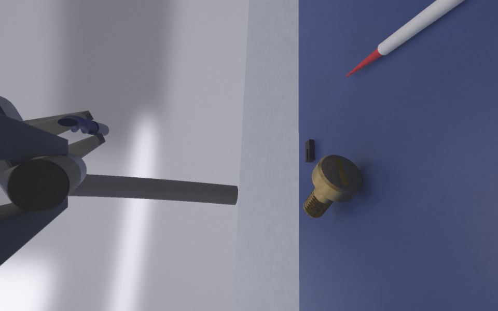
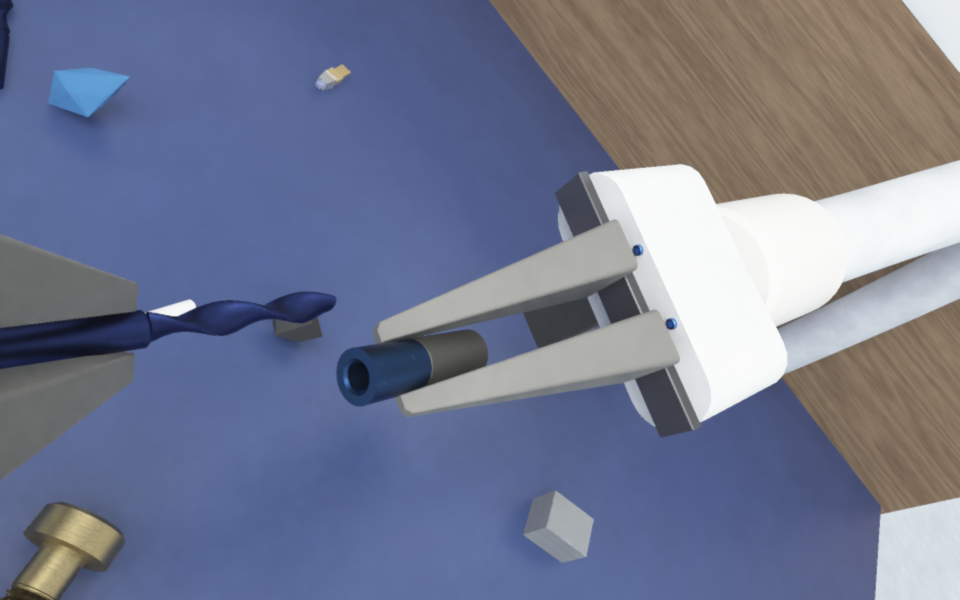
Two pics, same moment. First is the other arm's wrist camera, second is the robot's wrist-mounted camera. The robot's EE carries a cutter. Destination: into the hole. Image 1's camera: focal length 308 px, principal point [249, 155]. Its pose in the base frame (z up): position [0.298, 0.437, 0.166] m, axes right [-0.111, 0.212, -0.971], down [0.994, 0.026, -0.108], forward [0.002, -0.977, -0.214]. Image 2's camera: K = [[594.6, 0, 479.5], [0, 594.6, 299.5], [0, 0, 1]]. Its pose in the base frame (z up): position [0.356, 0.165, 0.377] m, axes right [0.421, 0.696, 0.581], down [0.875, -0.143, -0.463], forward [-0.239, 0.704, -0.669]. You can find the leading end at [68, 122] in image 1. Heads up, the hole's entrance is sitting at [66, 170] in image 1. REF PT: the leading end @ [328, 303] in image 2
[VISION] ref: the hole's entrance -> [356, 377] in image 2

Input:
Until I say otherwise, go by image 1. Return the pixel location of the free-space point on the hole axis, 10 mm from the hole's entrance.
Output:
[69, 168]
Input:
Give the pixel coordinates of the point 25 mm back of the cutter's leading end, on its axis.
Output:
[80, 125]
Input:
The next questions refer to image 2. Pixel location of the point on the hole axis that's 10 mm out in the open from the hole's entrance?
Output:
[330, 382]
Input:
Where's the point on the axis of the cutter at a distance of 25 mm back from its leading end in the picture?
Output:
[253, 314]
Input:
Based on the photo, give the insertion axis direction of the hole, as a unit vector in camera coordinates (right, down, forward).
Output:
[0.58, -0.06, 0.81]
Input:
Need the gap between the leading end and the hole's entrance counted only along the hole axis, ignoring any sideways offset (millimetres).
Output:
0.8
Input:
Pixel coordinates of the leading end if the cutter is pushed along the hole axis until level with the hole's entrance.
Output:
[330, 303]
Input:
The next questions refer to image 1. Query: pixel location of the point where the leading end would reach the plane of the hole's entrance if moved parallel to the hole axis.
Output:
[67, 122]
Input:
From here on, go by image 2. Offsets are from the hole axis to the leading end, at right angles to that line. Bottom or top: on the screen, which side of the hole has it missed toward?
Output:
top
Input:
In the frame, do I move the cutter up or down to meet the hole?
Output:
down
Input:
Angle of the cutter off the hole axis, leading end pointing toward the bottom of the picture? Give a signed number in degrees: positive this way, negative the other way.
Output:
-2
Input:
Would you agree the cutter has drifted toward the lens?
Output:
No
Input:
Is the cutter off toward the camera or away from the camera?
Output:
away from the camera
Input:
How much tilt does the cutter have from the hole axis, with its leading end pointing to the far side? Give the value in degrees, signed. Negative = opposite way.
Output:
-6
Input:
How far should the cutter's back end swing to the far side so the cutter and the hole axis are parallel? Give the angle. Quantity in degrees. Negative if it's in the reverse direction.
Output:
-6
